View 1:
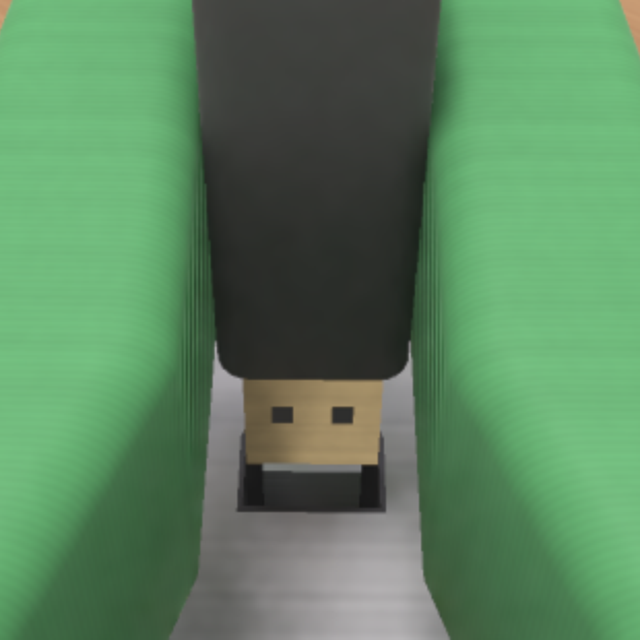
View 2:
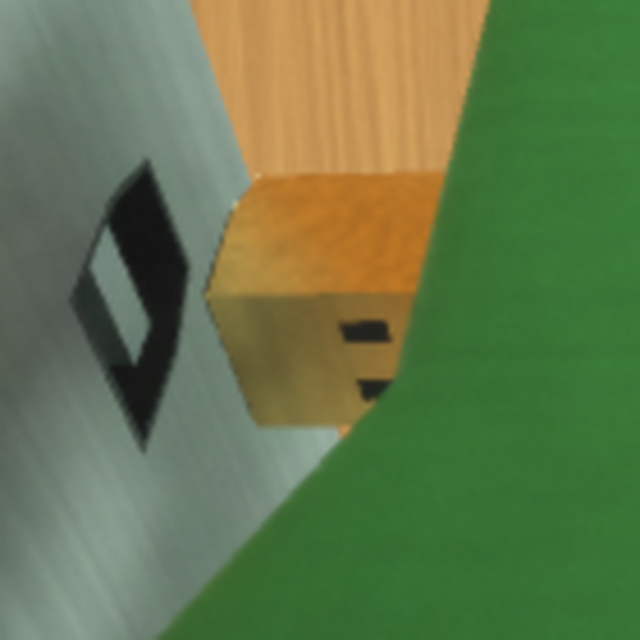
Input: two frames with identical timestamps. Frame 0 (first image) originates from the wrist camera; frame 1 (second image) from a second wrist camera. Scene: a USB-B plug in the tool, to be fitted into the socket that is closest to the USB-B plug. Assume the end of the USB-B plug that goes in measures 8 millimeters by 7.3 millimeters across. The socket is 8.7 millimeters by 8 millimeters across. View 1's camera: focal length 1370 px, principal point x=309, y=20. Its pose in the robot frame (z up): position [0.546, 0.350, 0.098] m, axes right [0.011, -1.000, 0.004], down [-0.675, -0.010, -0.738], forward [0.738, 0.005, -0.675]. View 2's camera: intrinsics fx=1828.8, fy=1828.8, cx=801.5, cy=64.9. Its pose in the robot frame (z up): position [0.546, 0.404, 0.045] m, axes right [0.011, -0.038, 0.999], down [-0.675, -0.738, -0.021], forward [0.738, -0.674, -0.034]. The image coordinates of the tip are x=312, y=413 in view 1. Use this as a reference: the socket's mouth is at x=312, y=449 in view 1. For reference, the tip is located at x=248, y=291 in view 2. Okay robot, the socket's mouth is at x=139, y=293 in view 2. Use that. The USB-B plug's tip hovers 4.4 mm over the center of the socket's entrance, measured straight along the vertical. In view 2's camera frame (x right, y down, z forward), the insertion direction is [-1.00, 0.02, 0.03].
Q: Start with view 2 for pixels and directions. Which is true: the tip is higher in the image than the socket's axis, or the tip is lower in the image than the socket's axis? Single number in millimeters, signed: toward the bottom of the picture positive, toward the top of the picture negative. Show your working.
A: Tip at x=248, y=291, socket at x=139, y=293
Gap along the axis ≈ 4.4 mm
Pushed straight in, it lands at x=139, y=293
Its miss has a component of 0.1 px toward the top of the picture
Scale that way ≈ 25.39 px/mm
Offset = 0.1 / 25.39 = 0.0 mm
Final answer: 0.0
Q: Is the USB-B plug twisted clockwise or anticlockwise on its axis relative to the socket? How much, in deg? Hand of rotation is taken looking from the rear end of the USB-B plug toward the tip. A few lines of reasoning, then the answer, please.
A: Across its tip, its midline runs from x=226, y=364 to x=268, y=223
Matched to the socket, that would run from x=226, y=364 to x=268, y=223
So it's rolled about 0°
Final answer: 0°
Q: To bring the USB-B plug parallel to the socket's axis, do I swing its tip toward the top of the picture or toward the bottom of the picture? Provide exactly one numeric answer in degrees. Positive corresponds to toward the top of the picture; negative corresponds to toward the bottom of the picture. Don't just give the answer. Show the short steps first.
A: Tip at x=248, y=291
10 mm back along its center line: x=499, y=286
If it were straight, that would be at x=499, y=287
The difference has a component of 1.0 px toward the top of the picture
At about 25.53 px/mm, that's 1.0 / 25.53 = 0.0 mm
Its rear end leans asin(0.0 / 10) = 0° that way
Final answer: 0
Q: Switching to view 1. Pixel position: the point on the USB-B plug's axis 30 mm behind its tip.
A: x=315, y=74
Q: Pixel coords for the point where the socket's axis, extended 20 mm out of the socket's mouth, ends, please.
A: x=314, y=260
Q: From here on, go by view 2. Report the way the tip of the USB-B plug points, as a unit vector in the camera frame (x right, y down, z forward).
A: [-1.00, 0.02, 0.03]
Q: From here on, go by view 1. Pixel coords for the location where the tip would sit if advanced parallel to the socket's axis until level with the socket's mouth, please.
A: x=312, y=449
